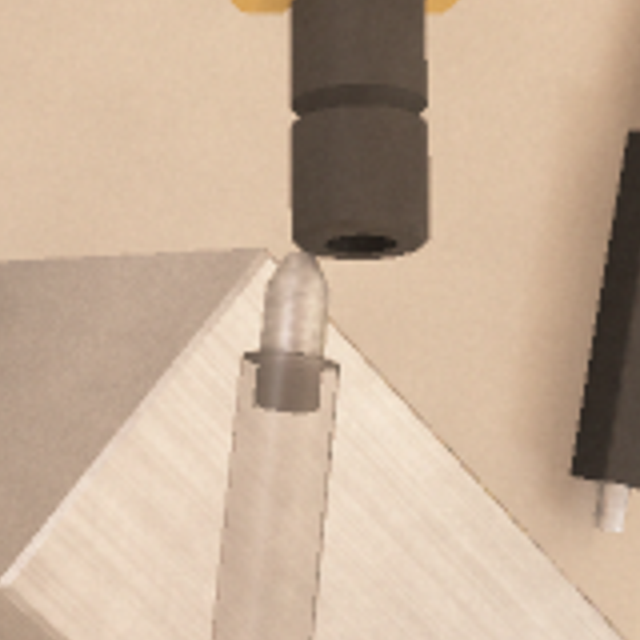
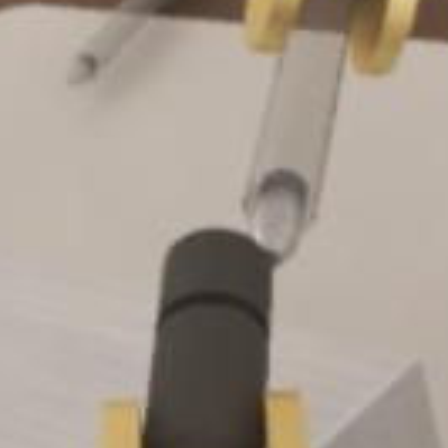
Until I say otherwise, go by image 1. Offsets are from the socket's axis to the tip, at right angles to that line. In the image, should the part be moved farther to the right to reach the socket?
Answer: Yes
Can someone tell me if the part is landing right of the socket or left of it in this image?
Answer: It's landing left of it.
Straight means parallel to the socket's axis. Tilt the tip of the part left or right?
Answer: Left
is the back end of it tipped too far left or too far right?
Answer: left
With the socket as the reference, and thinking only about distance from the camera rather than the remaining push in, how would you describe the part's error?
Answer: Closer to the camera than the target
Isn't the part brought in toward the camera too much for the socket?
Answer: Yes
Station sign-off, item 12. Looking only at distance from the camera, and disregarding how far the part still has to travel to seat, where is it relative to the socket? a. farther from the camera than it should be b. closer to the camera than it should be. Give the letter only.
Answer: b
